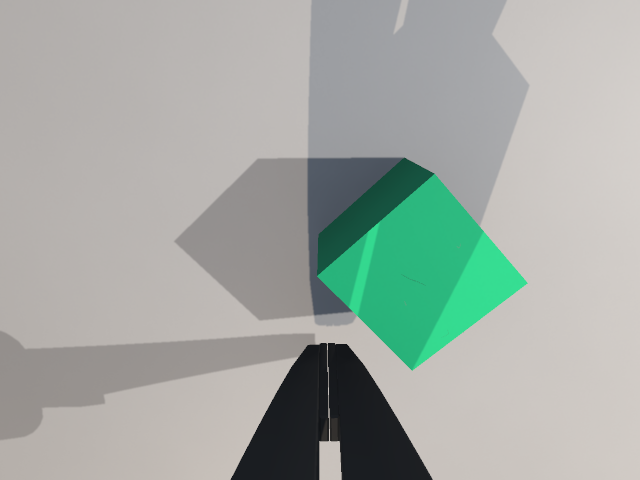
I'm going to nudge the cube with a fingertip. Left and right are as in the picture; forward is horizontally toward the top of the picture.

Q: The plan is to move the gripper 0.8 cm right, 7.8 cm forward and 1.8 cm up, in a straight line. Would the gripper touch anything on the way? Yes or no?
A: Yes

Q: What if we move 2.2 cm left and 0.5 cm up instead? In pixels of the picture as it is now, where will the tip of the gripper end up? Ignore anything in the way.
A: (258, 362)

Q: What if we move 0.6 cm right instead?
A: (344, 353)

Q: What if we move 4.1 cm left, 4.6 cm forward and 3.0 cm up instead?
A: (152, 247)
